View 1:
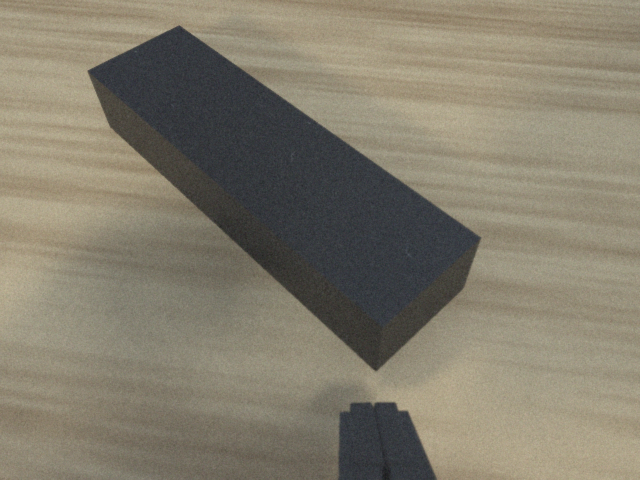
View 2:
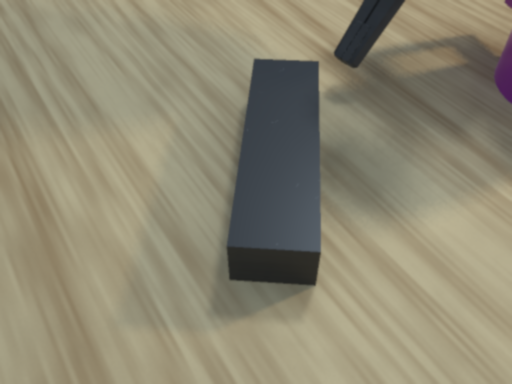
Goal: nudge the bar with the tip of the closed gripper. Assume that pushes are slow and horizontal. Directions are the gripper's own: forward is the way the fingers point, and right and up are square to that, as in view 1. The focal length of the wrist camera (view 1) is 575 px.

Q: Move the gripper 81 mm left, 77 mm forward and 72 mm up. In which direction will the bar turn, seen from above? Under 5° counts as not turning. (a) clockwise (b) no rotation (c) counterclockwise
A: b
